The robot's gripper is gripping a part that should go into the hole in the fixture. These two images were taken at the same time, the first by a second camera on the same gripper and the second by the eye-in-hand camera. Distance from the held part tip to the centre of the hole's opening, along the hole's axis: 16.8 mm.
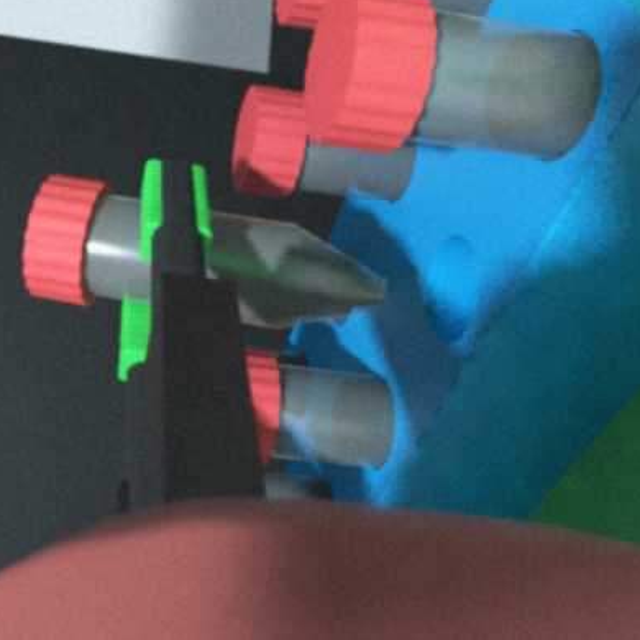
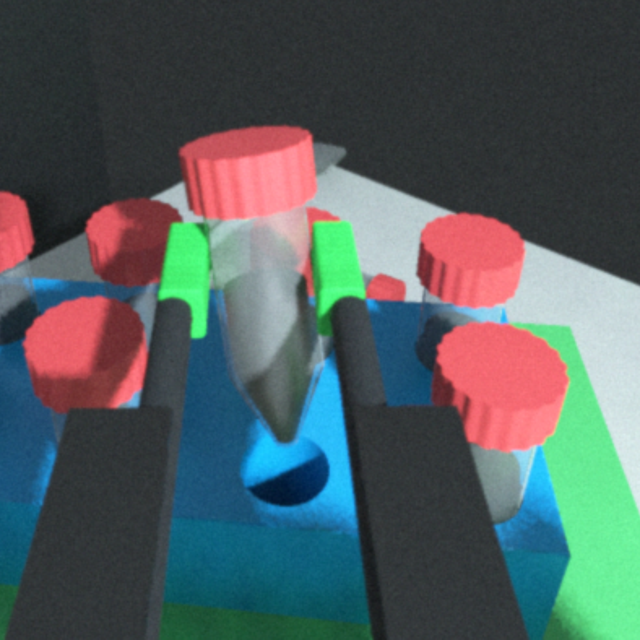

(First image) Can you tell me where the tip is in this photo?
(384, 293)

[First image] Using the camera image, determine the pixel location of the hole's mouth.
(450, 288)

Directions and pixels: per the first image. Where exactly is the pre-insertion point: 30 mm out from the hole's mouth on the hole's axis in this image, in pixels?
(320, 271)

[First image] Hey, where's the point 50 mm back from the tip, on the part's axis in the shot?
(161, 254)

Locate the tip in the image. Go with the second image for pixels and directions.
(286, 440)

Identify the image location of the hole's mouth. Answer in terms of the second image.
(284, 467)

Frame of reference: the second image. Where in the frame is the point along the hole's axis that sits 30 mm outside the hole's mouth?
(285, 387)

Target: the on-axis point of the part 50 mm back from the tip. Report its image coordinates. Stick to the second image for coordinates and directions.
(260, 257)

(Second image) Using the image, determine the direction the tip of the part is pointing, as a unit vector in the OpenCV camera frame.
[0.13, 0.95, 0.30]

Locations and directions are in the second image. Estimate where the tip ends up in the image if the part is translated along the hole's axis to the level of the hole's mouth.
(285, 483)

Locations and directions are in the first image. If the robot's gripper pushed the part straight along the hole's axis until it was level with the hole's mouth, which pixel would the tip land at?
(458, 302)

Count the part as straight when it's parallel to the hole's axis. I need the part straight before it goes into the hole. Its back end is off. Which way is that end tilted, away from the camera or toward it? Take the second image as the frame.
Away from the camera.

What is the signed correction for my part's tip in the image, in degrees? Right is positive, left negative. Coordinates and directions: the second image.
-7°

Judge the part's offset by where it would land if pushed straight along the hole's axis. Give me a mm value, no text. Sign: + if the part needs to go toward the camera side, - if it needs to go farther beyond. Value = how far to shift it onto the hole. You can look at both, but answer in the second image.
-5.0
